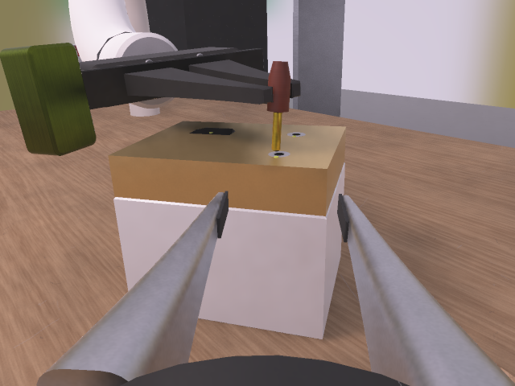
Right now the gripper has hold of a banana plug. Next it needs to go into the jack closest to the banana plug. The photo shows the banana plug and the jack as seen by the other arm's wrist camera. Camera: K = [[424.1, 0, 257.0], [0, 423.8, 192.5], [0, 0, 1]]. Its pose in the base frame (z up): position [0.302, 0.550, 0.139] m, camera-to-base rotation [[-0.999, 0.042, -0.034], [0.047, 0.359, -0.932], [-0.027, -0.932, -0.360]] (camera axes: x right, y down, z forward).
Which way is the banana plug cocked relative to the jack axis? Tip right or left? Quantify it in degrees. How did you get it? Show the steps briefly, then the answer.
Tip at [275, 150]
30 mm back along its center line: [279, 82]
If it were straight, that would be at [275, 83]
The difference has a component of 4.3 px right
At about 2.32 px/mm, that's 4.3 / 2.32 = 1.9 mm
Its top leans asin(1.9 / 30) = 4° that way, so its tip points left
So: Left, 4°
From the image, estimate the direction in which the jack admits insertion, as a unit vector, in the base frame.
[0.00, 0.00, -1.00]
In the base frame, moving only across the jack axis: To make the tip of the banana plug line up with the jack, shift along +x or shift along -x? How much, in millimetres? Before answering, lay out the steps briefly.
Move right ≈ 1.5 mm, along [-1.00, 0.09, 0.00]
Move farther from the camera ≈ -0.8 mm, along [-0.09, -1.00, 0.00]
x: 1.5 × -1.0 + -0.8 × -0.09 = -1.4 mm
So: -x, 1.4 mm
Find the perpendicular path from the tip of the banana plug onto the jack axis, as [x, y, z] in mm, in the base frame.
[-1.4, 0.9, 0.0]
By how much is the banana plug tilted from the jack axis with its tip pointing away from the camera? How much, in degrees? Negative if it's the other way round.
-3
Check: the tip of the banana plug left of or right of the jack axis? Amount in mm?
Left, 1.5 mm
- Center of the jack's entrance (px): [279, 154]
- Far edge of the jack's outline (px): [279, 152]
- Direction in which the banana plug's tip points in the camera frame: [-0.04, 0.95, 0.32]
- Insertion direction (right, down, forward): [0.03, 0.93, 0.36]
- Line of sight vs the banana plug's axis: 77°
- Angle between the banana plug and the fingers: 90°
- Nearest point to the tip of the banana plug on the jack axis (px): [279, 151]
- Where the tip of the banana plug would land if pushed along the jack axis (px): [275, 153]
